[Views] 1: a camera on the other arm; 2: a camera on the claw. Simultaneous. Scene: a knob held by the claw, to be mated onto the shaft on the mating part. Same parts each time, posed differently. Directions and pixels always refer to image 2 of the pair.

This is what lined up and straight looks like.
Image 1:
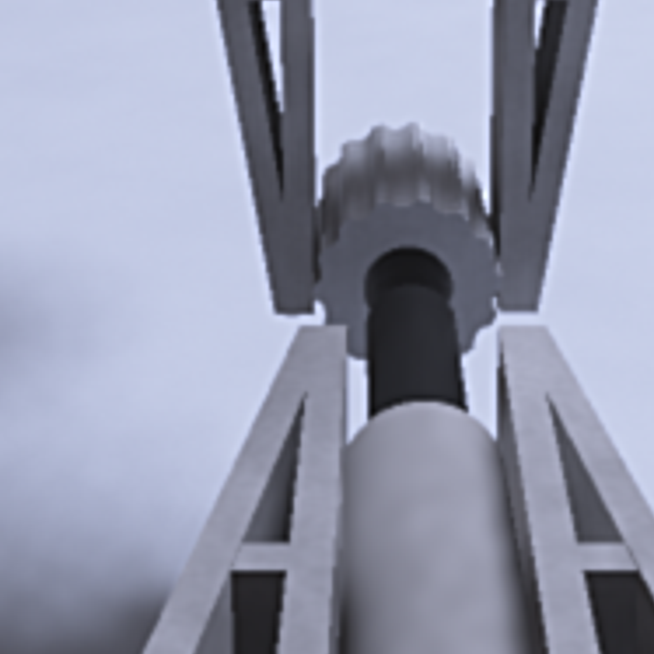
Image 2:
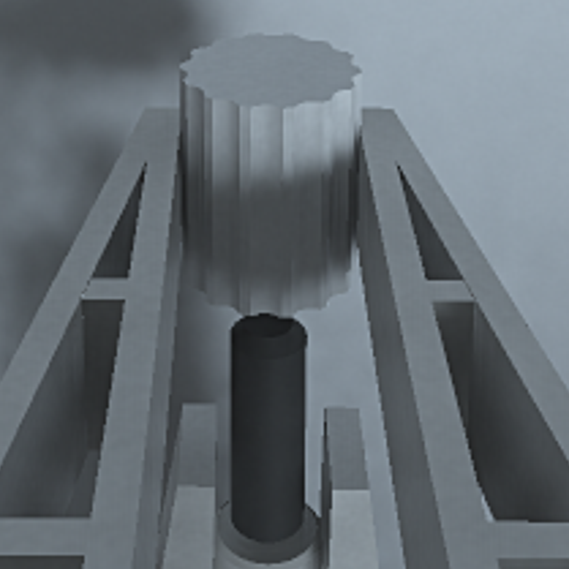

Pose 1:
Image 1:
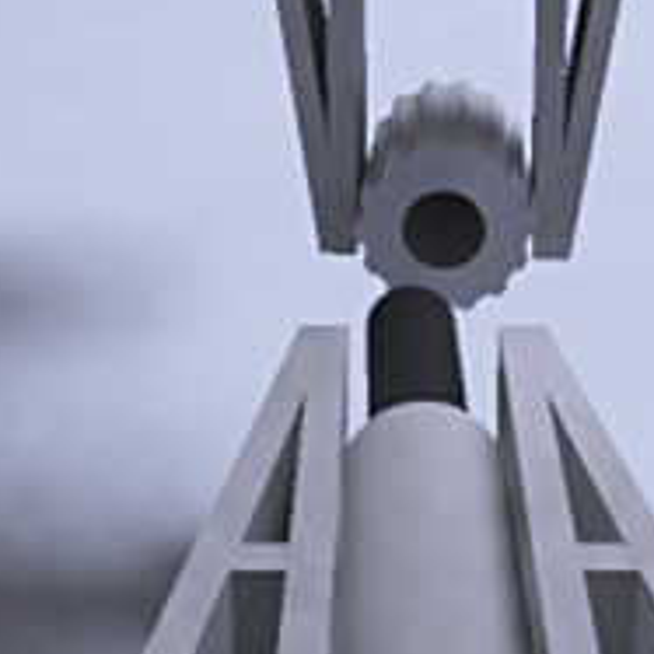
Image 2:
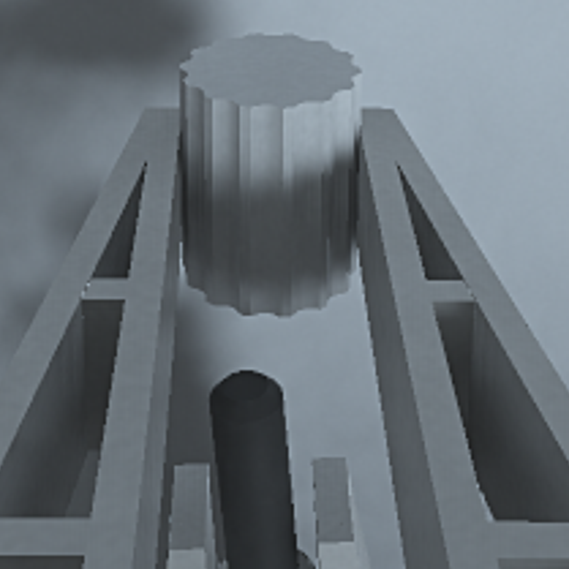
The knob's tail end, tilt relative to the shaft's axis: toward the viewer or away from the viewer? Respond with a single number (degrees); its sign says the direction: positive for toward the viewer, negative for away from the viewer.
0
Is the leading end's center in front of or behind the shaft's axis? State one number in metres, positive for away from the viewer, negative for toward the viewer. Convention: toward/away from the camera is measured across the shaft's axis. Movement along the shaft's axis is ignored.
-0.0020
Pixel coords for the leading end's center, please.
(268, 265)

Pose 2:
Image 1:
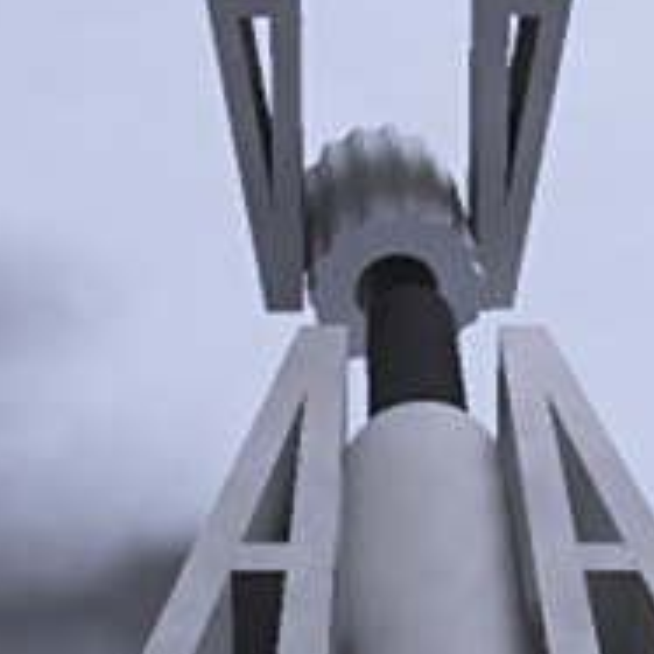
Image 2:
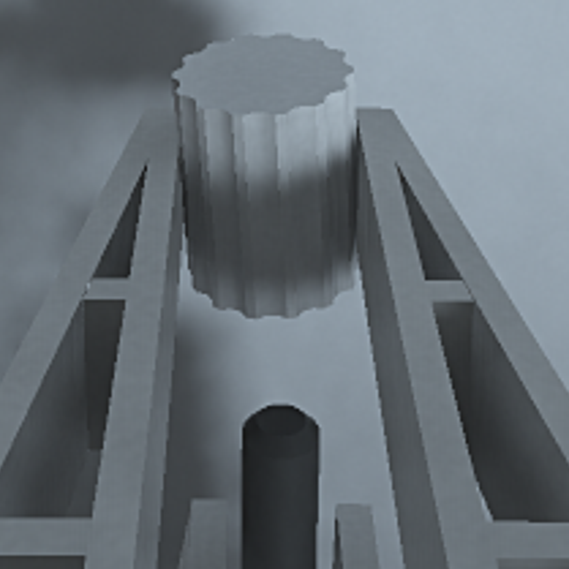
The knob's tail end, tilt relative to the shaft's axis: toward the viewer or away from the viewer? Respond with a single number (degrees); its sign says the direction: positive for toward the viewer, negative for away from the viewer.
+4
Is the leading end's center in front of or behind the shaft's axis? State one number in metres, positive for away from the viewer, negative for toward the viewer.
+0.0038
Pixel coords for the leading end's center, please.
(274, 264)

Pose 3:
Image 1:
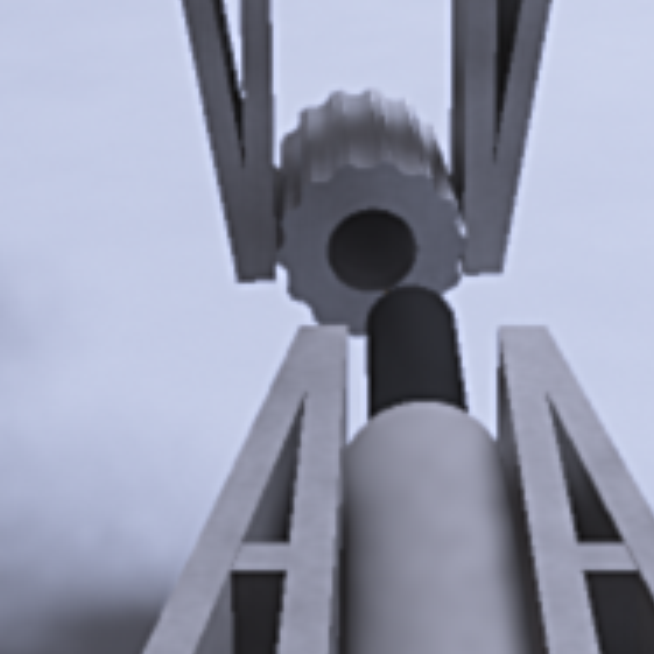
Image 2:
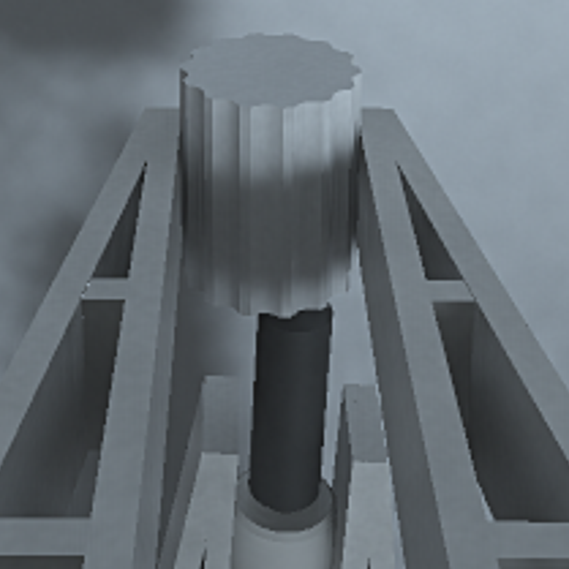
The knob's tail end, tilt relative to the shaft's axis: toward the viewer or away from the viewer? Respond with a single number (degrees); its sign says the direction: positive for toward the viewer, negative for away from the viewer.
0
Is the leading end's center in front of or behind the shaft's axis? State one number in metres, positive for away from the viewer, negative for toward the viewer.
-0.0038
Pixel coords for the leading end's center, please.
(268, 265)

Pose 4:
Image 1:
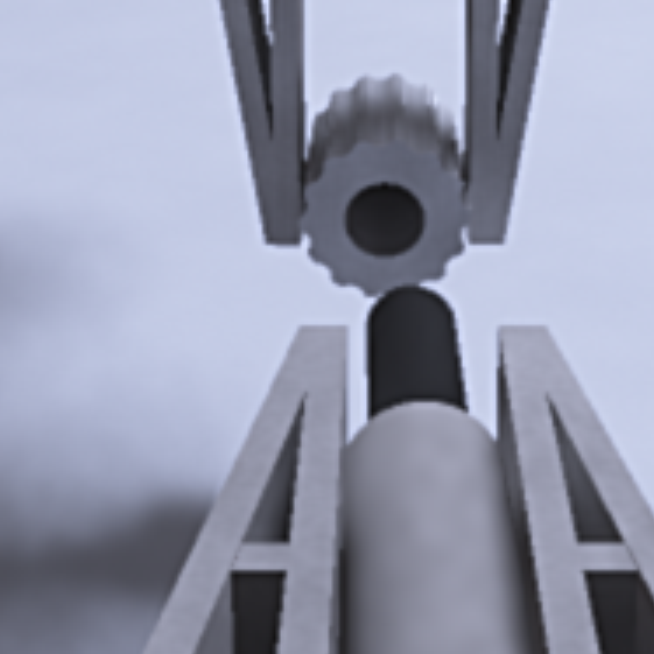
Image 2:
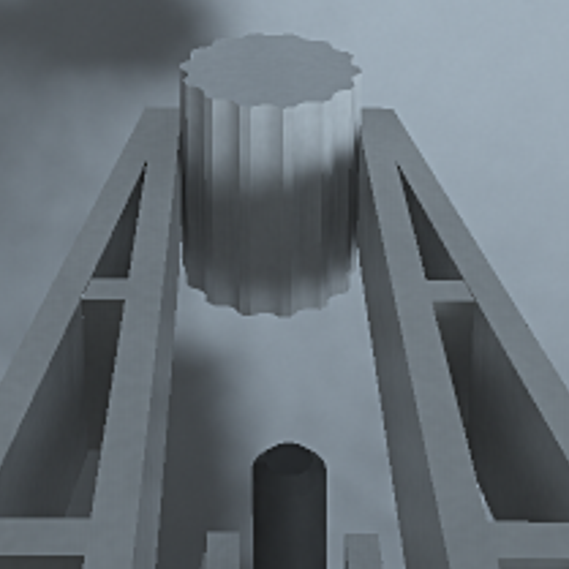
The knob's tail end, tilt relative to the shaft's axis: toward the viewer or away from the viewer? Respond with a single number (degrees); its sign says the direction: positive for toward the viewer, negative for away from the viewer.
+1
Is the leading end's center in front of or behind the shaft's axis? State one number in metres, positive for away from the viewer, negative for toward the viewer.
0.0000
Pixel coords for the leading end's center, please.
(268, 265)
